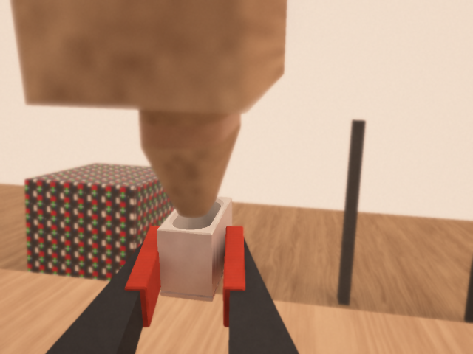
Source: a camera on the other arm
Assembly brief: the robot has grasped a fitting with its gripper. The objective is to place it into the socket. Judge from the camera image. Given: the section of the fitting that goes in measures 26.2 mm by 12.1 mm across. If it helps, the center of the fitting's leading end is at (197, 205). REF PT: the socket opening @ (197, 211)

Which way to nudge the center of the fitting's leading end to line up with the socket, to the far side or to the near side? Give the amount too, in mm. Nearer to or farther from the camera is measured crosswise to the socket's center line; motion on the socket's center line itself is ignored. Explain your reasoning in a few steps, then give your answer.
Tip at (197, 205), socket at (197, 211)
Gap along the axis ≈ 27.7 mm
Pushed straight in, it lands at (200, 339)
Its miss has a component of 118.9 px to the near side
Scale that way ≈ 1.88 px/mm
Offset = 118.9 / 1.88 = 63.2 mm
Answer: Far side, 63.2 mm
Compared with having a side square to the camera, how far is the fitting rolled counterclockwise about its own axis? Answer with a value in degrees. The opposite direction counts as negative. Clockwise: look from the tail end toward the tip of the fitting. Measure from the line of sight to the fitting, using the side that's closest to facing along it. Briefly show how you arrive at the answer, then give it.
Across its tip, its midline runs from (183, 204) to (211, 206)
Square to the camera, that would run from (183, 205) to (212, 204)
So it's rolled about 16° clockwise
Answer: -16
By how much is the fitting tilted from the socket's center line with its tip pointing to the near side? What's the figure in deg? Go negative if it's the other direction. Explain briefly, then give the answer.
If it were straight, the fitting would be seen about 68° from end-on
It's seen about 68° from end-on
Its tail end leans 68 - 68 = 0°
Answer: 0
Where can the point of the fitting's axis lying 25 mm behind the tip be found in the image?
(194, 53)
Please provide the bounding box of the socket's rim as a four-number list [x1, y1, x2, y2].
[172, 197, 220, 228]
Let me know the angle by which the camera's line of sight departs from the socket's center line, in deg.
67 degrees
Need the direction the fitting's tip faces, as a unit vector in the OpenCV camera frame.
[-0.01, 0.95, 0.31]
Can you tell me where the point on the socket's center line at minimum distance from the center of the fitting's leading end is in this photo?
(196, 129)
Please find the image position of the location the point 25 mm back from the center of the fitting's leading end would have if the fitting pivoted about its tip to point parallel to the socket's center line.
(194, 53)
